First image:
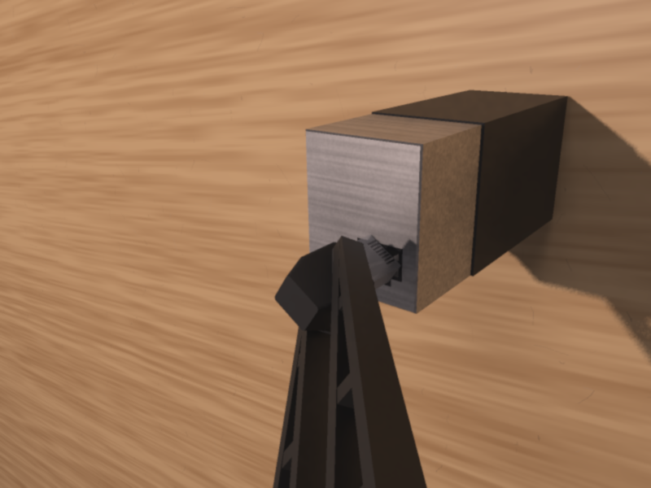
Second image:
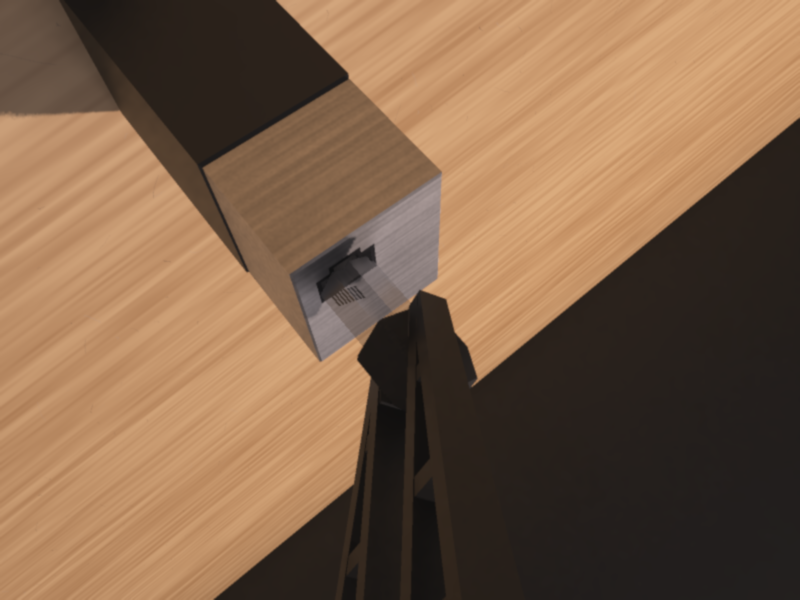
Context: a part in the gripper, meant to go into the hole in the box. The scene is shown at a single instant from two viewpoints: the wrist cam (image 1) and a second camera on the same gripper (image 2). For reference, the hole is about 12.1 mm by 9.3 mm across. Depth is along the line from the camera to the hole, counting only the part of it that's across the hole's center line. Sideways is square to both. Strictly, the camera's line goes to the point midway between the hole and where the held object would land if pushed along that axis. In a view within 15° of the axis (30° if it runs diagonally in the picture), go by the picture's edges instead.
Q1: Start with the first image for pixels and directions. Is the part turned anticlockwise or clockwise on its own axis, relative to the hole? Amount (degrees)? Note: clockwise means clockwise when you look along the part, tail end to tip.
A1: 33.4° clockwise

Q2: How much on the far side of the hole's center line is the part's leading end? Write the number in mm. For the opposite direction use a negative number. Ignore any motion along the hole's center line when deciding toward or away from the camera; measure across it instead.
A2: -1

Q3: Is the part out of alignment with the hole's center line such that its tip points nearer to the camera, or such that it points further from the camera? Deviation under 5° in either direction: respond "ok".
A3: ok

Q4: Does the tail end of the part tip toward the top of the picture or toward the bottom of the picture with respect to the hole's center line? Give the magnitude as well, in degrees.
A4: 0.0°
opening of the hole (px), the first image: (379, 259)
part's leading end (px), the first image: (380, 257)
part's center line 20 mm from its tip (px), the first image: (332, 283)
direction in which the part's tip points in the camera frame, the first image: [0.63, -0.29, 0.72]
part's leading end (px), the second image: (346, 276)
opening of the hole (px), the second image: (347, 273)
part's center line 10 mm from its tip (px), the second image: (376, 311)
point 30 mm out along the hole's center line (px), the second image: (441, 383)
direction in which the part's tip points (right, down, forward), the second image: [-0.62, -0.70, 0.36]
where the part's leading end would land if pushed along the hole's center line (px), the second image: (346, 276)
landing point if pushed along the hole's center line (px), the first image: (380, 257)

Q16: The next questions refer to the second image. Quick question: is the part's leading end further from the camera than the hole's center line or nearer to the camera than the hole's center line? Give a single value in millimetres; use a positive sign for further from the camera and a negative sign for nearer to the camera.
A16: 1
